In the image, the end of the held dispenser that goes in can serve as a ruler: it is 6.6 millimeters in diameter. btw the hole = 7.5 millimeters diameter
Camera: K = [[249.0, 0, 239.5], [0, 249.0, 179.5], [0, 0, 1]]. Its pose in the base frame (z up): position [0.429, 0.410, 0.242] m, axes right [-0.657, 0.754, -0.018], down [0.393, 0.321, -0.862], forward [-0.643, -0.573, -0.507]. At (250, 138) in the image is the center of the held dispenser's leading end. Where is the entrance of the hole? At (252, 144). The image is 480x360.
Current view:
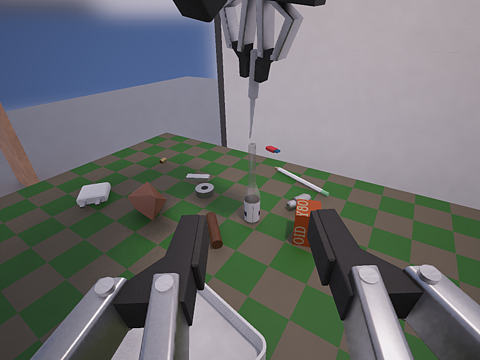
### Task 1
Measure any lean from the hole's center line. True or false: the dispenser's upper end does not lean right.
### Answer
false
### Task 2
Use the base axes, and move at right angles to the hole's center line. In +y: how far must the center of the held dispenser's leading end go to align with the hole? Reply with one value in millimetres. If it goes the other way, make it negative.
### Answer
4.7
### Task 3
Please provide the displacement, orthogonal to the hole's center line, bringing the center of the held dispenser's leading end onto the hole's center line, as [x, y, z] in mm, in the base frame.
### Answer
[1.2, 4.7, 0.0]
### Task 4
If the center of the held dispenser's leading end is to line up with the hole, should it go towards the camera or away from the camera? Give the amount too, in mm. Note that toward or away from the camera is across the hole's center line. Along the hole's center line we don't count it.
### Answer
Hard to tell from this view: somewhere between 12.0 mm towards and 2.0 mm away. I'd look again from closer, or from another side.
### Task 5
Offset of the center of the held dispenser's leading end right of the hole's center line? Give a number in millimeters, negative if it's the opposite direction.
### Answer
-2.9
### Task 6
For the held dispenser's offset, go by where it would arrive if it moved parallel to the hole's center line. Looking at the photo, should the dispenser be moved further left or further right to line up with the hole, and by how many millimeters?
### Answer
Further right, 2.9 mm
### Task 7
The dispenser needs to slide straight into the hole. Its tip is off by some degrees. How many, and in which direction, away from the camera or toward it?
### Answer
11 degrees, away from the camera.
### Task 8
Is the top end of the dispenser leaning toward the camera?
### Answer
Yes
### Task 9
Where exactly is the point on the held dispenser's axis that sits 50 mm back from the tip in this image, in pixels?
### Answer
(252, 99)
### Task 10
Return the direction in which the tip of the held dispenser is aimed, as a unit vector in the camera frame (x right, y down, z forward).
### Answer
[-0.03, 0.75, 0.66]
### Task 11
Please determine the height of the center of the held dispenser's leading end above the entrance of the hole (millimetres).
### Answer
6.5 mm
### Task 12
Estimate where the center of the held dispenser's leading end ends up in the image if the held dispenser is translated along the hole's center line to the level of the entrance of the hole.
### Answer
(250, 142)
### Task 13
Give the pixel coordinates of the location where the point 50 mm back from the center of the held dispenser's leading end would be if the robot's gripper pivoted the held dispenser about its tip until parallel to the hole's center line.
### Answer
(250, 97)
